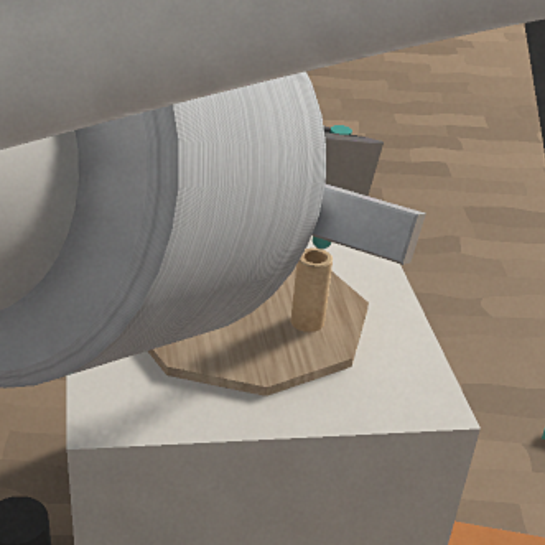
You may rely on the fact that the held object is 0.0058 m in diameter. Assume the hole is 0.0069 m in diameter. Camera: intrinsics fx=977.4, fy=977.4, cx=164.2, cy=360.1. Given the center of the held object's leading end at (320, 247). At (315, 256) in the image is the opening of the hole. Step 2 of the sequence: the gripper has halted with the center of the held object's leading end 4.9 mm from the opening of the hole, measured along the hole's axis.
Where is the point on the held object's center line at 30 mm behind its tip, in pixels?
(337, 154)
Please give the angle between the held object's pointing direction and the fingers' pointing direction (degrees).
68°
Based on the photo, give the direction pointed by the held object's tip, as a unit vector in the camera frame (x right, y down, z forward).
[-0.05, 0.78, 0.63]
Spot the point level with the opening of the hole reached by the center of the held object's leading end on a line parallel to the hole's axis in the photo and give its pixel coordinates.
(319, 261)
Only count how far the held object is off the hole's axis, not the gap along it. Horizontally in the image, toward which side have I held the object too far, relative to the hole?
The right.
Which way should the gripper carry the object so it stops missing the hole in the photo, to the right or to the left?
It should carry it to the left.
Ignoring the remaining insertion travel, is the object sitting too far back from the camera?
No.
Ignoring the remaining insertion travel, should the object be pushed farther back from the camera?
Yes.
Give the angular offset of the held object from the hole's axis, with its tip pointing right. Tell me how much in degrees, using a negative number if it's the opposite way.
-3
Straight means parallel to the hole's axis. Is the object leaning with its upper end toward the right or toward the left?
Its upper end is leaning toward the right.
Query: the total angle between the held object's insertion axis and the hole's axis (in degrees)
3°
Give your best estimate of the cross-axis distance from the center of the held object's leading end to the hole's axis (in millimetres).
3.0 mm
